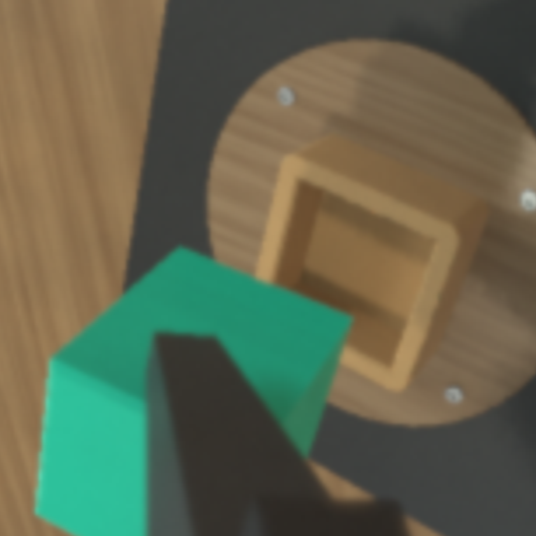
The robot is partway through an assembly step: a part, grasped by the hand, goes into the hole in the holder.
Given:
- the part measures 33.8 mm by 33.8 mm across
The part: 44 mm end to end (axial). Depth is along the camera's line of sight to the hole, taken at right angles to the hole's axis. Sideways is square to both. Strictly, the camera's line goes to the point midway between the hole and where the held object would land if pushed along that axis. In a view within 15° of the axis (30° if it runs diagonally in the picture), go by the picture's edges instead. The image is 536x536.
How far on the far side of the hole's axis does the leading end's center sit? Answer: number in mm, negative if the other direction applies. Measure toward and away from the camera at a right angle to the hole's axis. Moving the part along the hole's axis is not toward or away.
-2.6
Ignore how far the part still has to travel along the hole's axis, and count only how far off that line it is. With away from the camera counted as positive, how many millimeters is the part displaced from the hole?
-2.6 mm
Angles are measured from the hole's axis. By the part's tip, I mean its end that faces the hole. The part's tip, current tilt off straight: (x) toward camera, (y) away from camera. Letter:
y
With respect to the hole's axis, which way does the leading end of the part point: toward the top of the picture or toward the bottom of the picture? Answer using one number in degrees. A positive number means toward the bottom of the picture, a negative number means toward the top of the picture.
-8
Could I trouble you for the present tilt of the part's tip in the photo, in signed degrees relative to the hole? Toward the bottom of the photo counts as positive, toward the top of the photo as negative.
-8°
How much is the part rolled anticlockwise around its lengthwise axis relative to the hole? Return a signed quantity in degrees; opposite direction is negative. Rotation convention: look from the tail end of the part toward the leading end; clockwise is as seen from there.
0
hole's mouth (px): (345, 276)
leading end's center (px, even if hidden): (248, 354)
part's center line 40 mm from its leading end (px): (143, 479)
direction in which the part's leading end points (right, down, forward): [0.51, -0.41, 0.76]
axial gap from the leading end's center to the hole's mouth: 45.0 mm
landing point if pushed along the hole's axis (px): (353, 269)
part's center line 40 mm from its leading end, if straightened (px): (110, 460)
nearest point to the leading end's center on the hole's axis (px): (240, 360)
